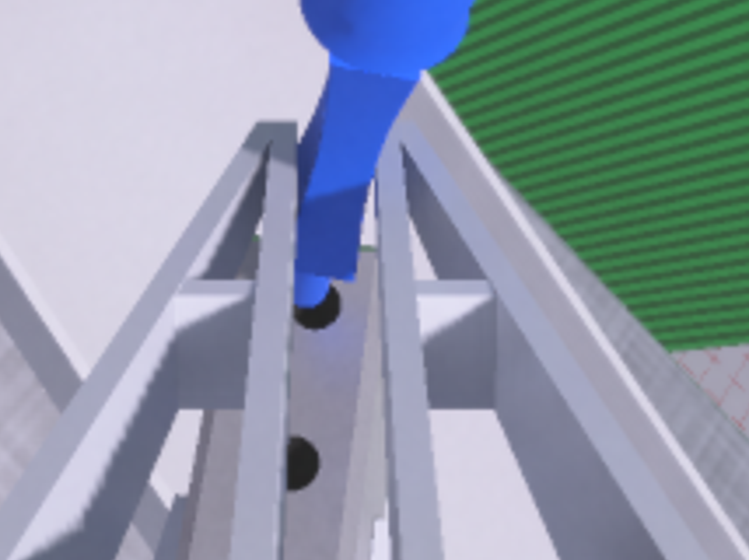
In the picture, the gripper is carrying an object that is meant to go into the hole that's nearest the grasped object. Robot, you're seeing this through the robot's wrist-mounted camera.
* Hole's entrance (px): [315, 305]
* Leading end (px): [305, 285]
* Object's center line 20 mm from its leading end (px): [337, 169]
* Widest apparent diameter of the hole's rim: 53 px
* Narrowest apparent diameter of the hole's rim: 49 px
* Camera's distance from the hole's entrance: 15.4 cm
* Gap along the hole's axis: 2 mm
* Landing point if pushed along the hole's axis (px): [307, 296]
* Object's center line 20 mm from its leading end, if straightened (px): [282, 163]
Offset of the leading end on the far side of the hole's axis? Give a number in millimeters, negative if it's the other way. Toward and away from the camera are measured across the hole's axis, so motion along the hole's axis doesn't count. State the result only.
+1
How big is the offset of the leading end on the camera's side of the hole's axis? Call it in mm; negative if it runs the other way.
-1
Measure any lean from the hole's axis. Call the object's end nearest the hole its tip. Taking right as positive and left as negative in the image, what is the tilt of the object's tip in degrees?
-11°
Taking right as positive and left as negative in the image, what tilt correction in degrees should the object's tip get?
11°
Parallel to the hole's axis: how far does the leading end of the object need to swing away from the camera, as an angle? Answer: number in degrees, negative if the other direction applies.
-3
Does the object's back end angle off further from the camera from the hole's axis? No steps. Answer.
No
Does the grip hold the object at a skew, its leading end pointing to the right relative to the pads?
No
